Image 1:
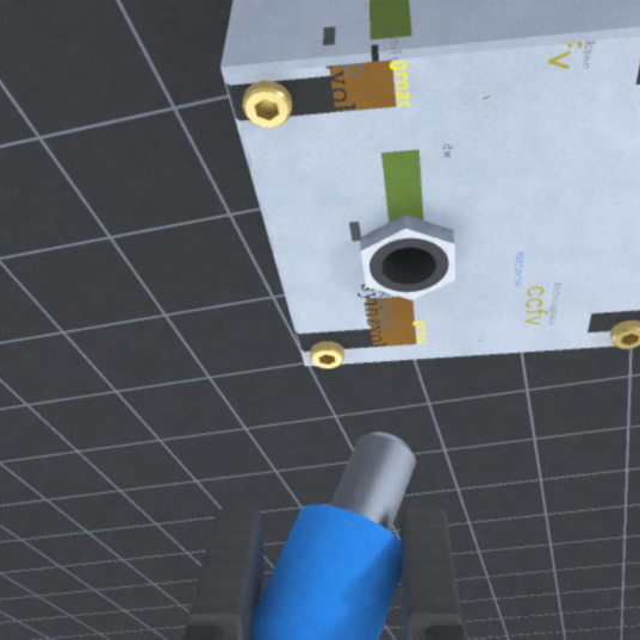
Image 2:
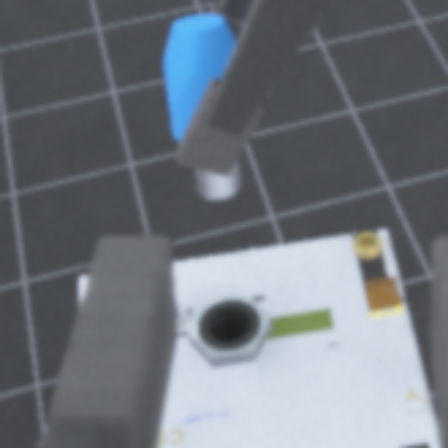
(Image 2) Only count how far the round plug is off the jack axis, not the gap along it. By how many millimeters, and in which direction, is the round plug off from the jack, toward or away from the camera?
4.0 mm away from the camera

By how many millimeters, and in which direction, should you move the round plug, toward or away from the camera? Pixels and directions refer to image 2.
4.0 mm toward the camera

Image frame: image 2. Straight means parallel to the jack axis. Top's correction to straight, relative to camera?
21° toward the camera.

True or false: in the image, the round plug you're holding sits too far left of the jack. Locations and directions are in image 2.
False
